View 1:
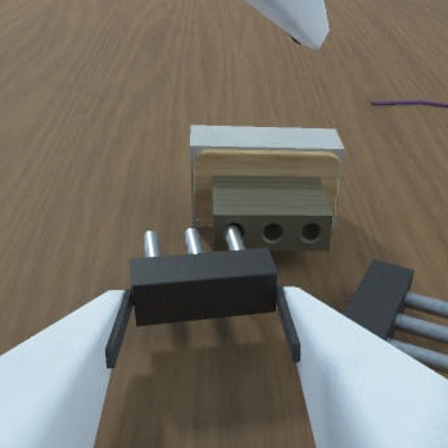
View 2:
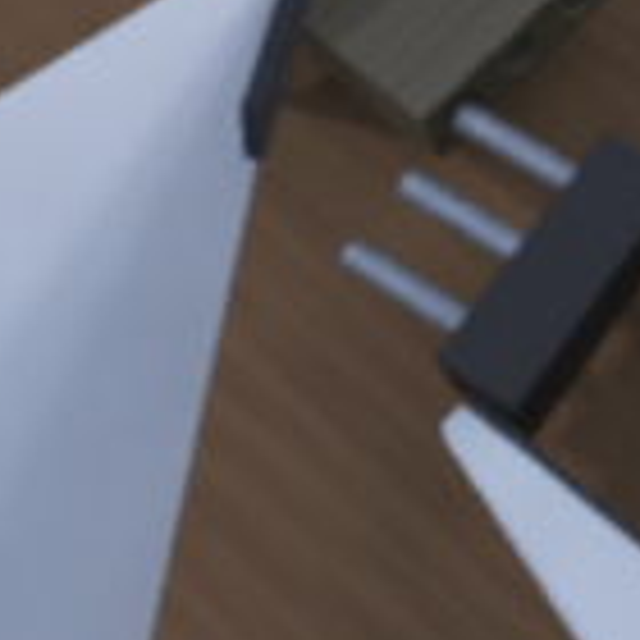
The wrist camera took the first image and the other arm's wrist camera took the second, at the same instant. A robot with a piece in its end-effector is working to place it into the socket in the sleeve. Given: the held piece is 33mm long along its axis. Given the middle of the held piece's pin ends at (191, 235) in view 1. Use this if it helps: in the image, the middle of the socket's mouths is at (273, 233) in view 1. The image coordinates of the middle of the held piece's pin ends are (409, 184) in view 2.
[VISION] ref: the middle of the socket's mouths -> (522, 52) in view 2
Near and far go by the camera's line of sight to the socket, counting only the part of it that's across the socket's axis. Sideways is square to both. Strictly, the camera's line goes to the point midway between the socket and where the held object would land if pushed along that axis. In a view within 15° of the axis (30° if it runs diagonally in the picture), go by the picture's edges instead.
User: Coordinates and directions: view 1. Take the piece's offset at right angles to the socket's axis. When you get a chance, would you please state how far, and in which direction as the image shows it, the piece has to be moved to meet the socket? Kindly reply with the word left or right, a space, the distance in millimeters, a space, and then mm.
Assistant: right 25 mm
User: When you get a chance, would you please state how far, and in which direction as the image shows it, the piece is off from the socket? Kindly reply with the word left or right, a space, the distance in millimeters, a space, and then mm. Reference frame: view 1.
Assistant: left 25 mm
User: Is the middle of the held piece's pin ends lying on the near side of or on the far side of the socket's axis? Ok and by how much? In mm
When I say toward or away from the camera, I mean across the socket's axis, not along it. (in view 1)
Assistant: Near side, 3 mm
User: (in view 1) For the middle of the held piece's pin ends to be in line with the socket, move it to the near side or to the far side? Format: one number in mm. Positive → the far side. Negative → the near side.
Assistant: 3
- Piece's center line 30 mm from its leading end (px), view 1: (205, 292)
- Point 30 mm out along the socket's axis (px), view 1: (283, 289)
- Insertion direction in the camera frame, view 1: [-0.12, -0.62, 0.78]
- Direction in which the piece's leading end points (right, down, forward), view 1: [-0.25, -0.61, 0.75]
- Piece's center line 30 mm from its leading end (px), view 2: (588, 295)
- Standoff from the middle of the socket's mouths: 3 mm
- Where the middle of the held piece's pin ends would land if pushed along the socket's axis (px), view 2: (394, 171)
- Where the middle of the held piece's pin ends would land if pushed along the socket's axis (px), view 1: (191, 230)
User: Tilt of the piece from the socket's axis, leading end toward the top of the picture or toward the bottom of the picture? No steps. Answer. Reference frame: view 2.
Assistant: Down
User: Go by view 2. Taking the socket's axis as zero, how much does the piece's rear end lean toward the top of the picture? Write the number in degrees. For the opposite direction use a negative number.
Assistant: 7
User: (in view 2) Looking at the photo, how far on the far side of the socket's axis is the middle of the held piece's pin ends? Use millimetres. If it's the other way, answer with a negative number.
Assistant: -7
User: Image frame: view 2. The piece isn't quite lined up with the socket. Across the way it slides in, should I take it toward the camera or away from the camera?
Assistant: away
